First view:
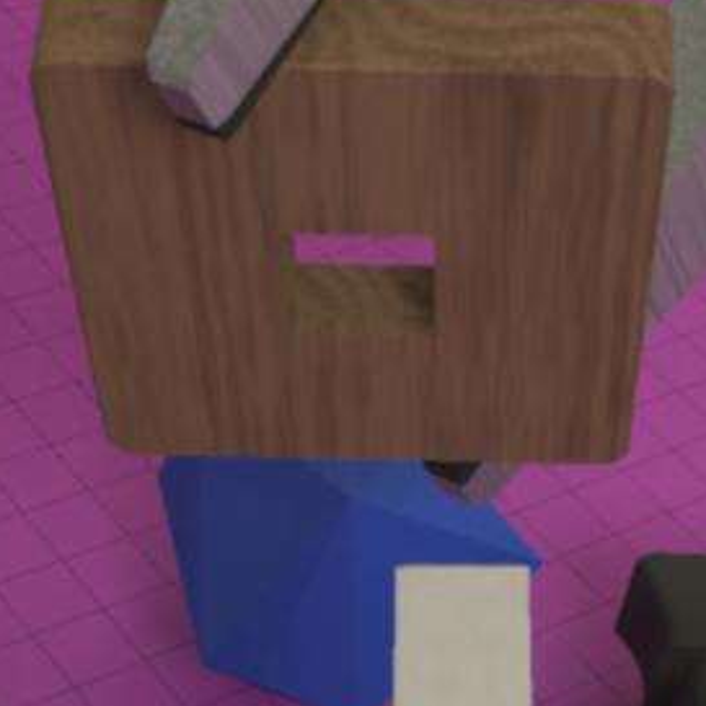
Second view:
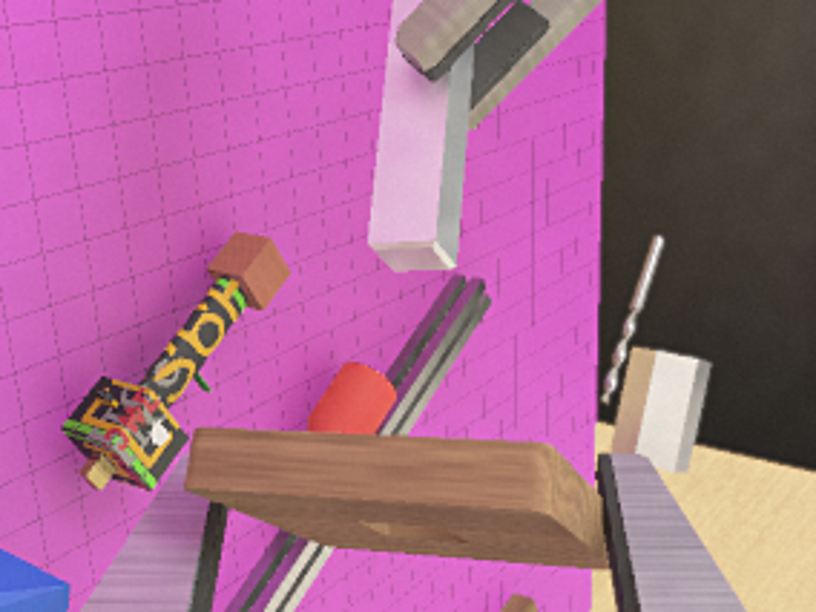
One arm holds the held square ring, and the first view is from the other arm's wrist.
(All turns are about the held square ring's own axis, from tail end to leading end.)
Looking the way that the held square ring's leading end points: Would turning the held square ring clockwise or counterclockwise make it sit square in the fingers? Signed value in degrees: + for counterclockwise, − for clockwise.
-19
